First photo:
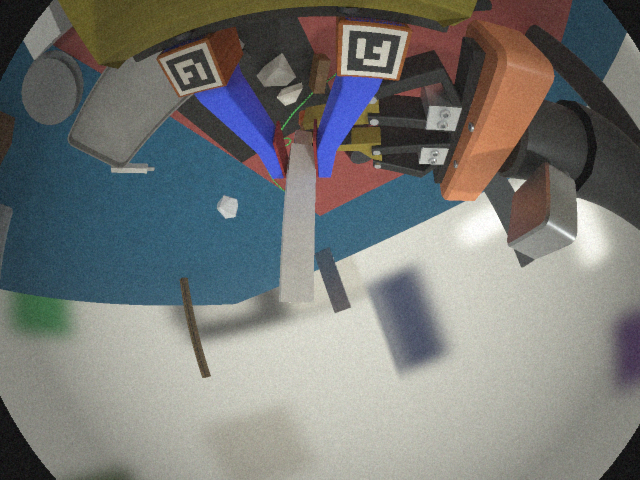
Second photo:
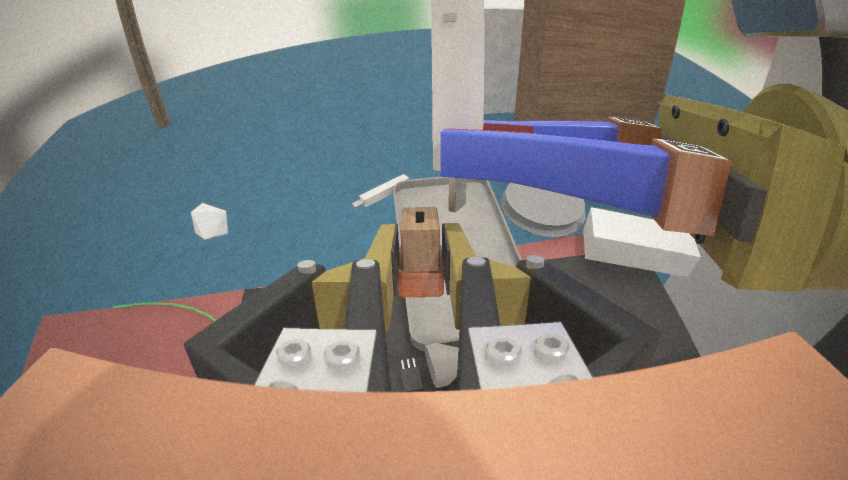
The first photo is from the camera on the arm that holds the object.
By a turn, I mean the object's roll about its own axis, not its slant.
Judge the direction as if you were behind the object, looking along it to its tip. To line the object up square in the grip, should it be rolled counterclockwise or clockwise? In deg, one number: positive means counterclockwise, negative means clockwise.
16

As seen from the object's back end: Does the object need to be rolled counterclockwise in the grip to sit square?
Yes

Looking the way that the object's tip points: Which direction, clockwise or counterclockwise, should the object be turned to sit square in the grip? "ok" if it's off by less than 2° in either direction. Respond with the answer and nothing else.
Counterclockwise

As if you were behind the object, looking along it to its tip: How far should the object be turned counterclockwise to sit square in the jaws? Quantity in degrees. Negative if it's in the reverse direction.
16
